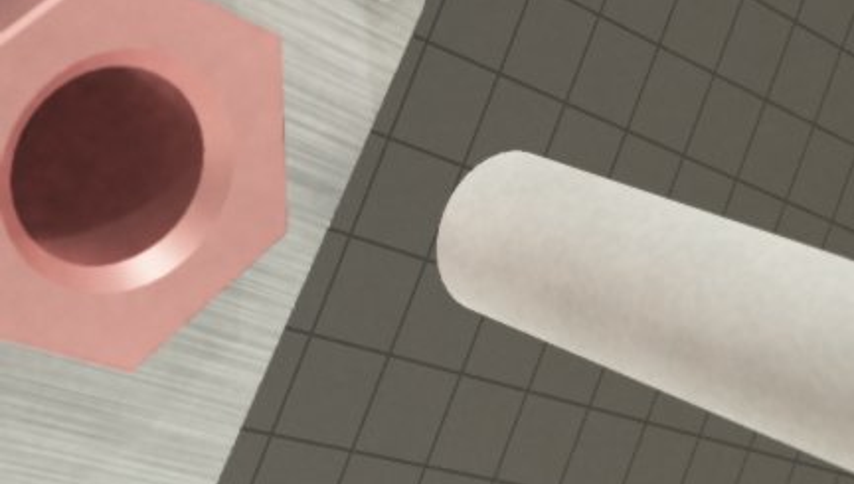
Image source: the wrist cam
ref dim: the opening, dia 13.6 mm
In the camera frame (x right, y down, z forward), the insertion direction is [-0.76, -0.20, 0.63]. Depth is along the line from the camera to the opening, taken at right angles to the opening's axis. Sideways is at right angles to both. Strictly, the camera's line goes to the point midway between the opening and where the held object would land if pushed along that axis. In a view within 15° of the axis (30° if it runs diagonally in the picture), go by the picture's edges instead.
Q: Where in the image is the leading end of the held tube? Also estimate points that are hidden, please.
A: (503, 232)
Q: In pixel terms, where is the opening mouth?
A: (122, 171)
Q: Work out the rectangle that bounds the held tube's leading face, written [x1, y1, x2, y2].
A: [437, 151, 566, 311]
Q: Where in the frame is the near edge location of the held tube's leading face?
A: (445, 207)
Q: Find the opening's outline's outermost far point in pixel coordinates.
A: (205, 202)
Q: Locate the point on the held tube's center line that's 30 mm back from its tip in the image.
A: (786, 339)
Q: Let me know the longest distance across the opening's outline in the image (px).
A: 212 px
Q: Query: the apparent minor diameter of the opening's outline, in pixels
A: 182 px
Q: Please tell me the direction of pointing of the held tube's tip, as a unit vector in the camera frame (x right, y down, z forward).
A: [-0.76, -0.20, 0.62]
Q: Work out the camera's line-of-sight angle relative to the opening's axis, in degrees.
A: 32°
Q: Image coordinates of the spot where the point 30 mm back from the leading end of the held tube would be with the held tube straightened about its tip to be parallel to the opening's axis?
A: (786, 338)
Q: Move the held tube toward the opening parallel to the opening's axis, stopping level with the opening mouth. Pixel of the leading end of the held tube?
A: (494, 228)
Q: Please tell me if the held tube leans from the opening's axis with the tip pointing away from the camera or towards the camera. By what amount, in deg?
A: 0°
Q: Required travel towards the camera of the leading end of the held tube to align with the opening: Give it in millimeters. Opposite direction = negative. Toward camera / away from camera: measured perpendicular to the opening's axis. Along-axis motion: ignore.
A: +32.1
